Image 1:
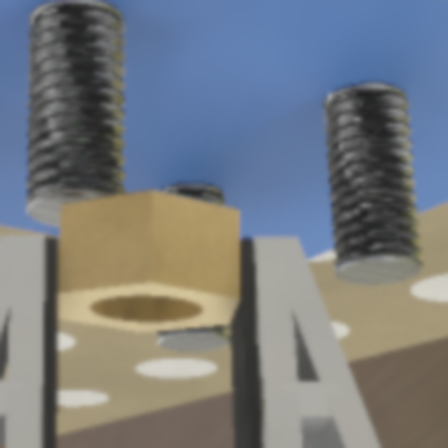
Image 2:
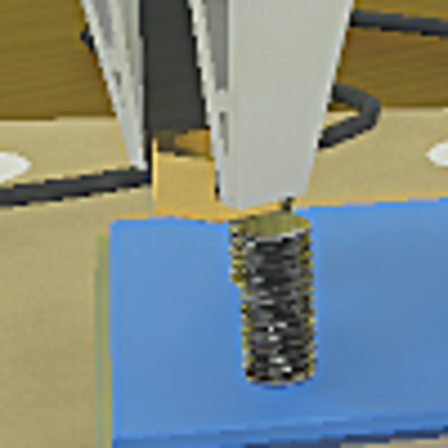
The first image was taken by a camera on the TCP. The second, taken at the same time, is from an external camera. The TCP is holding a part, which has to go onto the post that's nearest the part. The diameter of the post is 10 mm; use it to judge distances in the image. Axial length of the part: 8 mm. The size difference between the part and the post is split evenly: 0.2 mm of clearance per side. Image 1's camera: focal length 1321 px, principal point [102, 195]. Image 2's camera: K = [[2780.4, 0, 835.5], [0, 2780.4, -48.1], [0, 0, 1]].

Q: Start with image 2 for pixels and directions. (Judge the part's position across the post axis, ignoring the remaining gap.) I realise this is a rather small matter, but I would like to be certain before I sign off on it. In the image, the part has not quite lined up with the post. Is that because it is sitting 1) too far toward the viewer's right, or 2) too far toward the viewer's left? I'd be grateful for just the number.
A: 2

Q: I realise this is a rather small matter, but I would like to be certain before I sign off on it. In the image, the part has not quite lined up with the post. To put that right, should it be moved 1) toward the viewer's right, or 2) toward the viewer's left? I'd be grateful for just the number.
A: 1

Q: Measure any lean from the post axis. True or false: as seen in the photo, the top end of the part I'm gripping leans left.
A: False

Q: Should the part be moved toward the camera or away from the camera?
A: toward the camera
